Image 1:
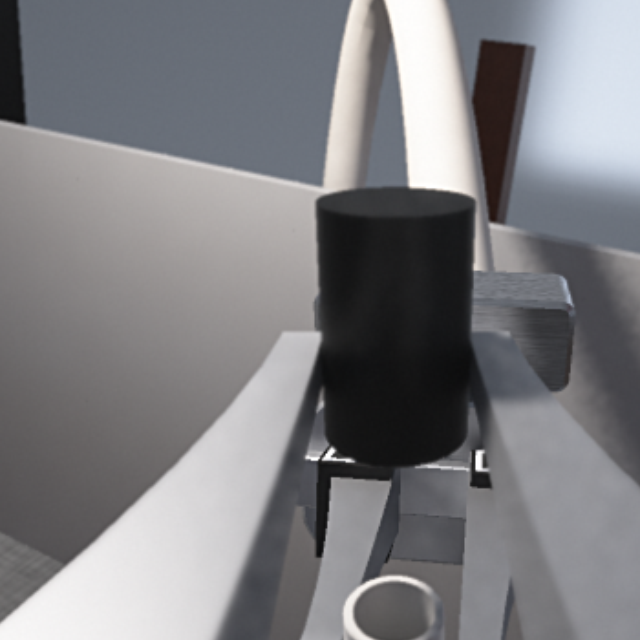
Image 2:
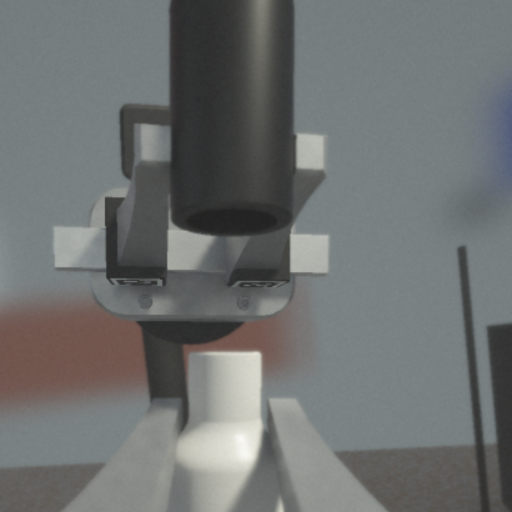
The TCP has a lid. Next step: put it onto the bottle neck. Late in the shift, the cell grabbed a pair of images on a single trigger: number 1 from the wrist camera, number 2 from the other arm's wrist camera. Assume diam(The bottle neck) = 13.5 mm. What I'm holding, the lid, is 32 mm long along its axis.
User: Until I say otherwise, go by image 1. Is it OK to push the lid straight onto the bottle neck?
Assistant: No. Move the lid 10 mm nearer to the camera. Then guide it straight on.
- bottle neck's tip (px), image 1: x=394, y=610
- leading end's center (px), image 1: x=396, y=429
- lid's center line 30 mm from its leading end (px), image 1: x=395, y=214
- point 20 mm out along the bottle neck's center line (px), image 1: x=393, y=479
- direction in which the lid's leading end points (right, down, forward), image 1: [0.00, 0.95, 0.32]
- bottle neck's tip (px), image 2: x=224, y=352
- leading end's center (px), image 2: x=231, y=222
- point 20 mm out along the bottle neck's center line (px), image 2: x=224, y=243
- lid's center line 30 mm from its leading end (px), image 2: x=231, y=28
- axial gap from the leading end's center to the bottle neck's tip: 21 mm
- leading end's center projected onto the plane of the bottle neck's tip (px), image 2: x=231, y=353
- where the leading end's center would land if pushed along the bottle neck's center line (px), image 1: x=396, y=556
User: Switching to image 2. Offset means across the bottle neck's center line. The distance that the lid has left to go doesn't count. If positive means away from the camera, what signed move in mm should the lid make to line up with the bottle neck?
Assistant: +10 mm
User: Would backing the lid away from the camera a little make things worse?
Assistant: No
